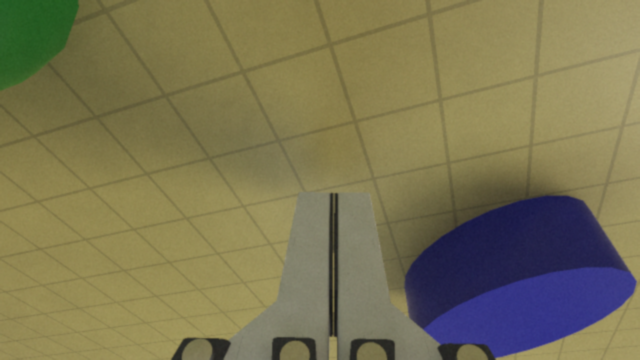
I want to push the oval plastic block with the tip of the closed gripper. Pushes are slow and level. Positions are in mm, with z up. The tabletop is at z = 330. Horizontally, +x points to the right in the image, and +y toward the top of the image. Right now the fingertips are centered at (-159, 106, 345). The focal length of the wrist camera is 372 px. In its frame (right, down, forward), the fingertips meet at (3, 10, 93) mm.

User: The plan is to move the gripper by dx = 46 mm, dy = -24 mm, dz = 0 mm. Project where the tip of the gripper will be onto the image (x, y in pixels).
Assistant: (490, 276)

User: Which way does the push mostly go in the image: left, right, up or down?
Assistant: right

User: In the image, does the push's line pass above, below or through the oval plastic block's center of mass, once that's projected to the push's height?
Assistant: Above it

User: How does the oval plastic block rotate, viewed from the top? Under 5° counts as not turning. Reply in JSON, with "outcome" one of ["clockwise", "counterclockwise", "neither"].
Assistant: {"outcome": "clockwise"}

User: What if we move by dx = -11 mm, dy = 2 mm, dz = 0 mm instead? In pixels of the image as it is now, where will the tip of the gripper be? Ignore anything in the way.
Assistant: (289, 216)

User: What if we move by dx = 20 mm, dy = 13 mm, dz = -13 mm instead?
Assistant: (415, 149)

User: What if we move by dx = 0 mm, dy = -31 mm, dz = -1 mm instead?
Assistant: (331, 281)

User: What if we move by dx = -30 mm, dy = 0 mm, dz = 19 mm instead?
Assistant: (192, 288)

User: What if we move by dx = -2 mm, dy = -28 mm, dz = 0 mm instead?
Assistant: (323, 279)

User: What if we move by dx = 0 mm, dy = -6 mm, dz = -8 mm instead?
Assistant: (333, 214)
